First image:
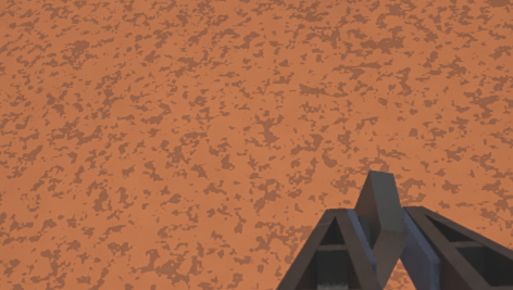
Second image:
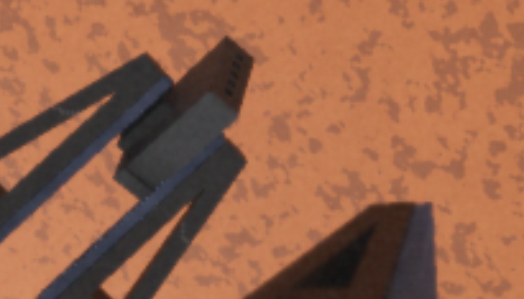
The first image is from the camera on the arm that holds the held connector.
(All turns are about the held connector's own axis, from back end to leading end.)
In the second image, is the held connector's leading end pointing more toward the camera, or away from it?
toward
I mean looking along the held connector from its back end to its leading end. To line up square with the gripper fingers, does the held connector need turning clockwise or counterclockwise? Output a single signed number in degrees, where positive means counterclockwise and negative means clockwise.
14
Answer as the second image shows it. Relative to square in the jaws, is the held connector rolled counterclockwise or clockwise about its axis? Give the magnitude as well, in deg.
14° counterclockwise
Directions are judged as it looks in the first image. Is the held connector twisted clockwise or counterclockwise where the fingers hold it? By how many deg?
14° clockwise
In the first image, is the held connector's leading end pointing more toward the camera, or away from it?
away
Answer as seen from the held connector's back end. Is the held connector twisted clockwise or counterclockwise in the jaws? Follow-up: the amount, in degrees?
14° clockwise
